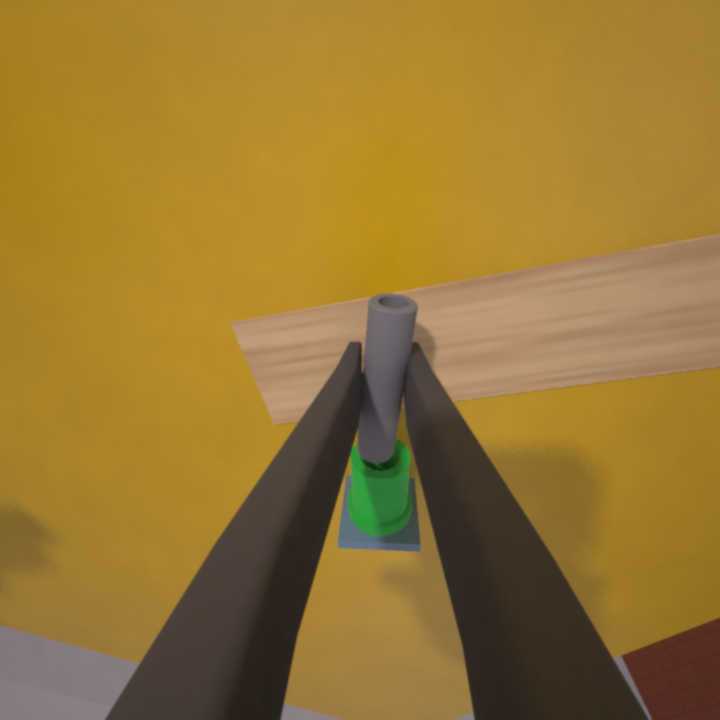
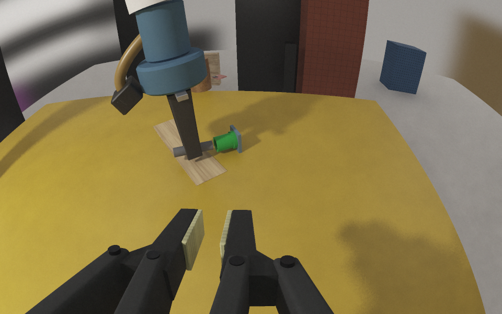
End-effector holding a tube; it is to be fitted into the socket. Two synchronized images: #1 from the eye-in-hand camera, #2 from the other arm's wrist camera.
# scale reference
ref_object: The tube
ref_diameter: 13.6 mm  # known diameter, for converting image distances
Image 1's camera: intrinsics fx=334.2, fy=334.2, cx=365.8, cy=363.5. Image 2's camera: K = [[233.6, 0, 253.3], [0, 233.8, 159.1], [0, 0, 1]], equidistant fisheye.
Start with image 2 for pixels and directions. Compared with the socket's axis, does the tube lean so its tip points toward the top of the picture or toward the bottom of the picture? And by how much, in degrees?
down, 5.0 degrees

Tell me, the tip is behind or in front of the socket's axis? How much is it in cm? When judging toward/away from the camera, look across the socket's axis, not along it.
in front, 0.28 cm

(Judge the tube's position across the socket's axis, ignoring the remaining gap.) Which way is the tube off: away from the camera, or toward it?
toward

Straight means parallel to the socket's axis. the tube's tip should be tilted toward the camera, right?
no

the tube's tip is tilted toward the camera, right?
yes
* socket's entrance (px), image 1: (380, 455)
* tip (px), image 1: (375, 448)
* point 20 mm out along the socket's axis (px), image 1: (380, 413)
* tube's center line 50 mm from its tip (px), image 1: (390, 324)
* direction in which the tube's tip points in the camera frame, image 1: [-0.07, 0.84, 0.54]
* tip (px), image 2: (212, 145)
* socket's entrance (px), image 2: (215, 144)
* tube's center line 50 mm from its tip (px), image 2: (178, 151)
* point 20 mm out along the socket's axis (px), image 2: (202, 148)
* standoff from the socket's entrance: 0.56 cm
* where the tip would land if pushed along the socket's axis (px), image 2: (215, 144)
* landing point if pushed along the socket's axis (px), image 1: (375, 459)

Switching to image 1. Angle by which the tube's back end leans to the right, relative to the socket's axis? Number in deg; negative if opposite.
4.9

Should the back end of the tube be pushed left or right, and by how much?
Left, 4.9°
